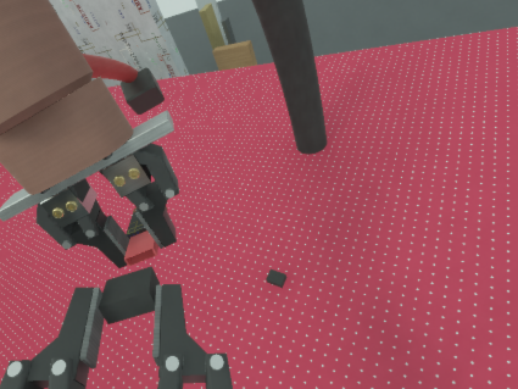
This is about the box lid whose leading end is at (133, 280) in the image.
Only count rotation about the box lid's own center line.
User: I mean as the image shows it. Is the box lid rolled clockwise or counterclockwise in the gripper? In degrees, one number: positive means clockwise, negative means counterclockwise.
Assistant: -16.6
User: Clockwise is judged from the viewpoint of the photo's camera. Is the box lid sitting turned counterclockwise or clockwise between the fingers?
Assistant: Counterclockwise
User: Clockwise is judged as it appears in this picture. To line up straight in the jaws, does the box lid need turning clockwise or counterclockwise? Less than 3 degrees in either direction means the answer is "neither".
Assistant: Clockwise
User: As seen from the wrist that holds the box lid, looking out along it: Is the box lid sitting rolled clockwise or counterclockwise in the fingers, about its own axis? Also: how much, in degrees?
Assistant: Counterclockwise, 16.6 degrees
